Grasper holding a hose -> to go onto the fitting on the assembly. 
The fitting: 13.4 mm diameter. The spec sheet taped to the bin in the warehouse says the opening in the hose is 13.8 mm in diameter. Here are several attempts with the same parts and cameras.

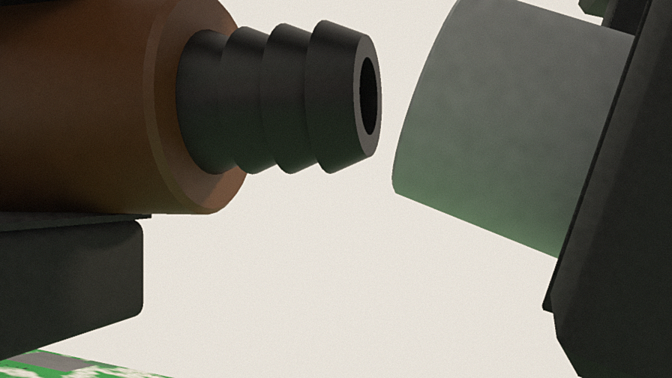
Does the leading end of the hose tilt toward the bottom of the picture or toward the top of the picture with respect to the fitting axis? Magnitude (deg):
22 degrees up
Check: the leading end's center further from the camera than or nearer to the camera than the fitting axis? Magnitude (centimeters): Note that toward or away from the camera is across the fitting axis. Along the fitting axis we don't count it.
0.4 cm nearer
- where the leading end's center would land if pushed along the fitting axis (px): [357, 96]

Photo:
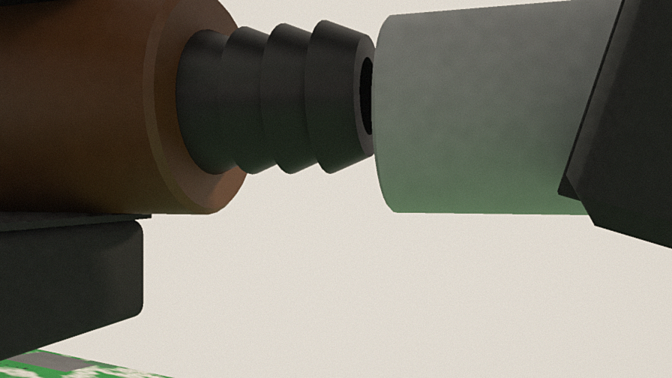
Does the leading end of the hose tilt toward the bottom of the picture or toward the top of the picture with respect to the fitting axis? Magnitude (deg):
0 degrees
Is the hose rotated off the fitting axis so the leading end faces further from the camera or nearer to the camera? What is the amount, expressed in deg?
0 degrees
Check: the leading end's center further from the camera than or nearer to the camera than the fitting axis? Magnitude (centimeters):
0.1 cm nearer
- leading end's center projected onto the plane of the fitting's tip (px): [368, 116]

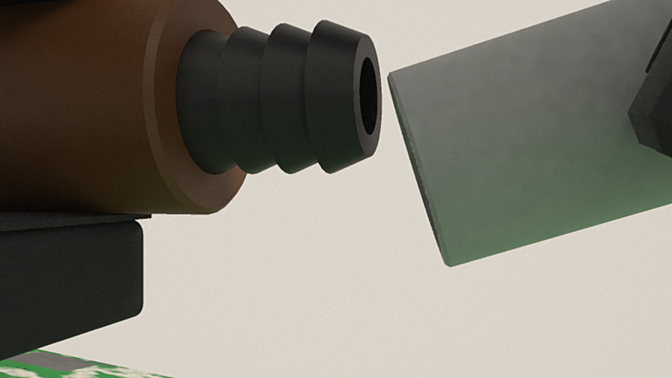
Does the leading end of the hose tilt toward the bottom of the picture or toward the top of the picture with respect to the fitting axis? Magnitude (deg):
16 degrees down
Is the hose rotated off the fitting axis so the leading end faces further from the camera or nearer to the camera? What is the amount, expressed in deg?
12 degrees nearer
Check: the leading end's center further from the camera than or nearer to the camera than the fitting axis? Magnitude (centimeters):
0.2 cm nearer
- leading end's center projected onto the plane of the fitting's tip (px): [364, 171]

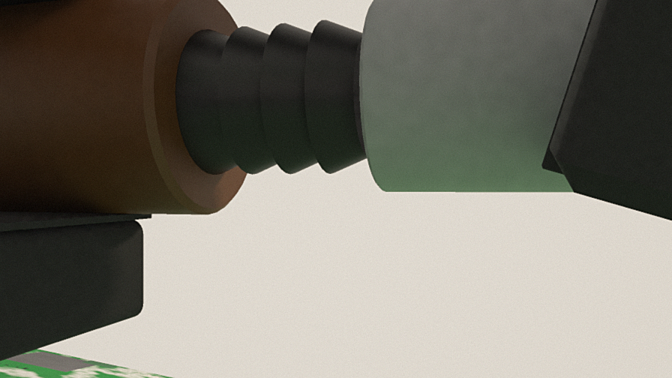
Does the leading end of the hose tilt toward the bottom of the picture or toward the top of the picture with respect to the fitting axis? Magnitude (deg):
0 degrees
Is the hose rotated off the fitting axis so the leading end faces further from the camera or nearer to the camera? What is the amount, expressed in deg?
0 degrees
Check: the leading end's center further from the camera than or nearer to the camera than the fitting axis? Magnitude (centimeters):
0.0 cm
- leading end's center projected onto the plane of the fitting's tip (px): [369, 96]

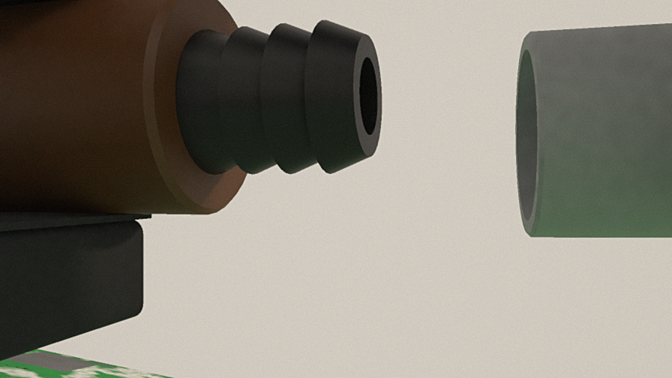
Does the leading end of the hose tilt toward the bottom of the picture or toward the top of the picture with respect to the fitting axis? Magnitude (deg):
0 degrees
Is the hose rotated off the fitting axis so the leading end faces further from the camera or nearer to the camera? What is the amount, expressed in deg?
6 degrees nearer
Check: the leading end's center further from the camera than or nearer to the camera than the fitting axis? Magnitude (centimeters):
0.0 cm
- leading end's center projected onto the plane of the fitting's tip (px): [370, 139]

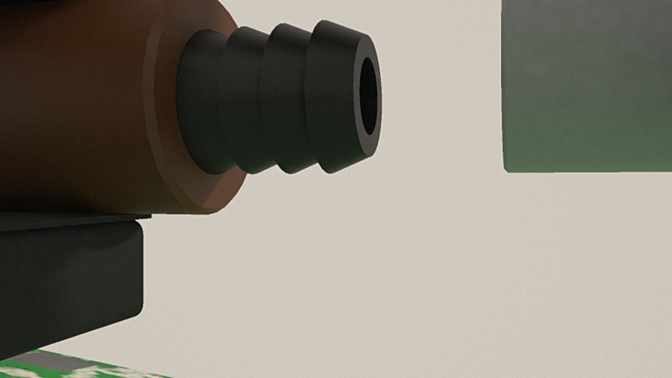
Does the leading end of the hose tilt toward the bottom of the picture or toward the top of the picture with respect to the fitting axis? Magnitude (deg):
0 degrees
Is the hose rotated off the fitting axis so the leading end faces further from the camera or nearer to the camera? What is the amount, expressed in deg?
0 degrees
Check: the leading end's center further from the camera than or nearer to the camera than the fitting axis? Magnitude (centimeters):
0.1 cm nearer
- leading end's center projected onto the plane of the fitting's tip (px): [366, 76]
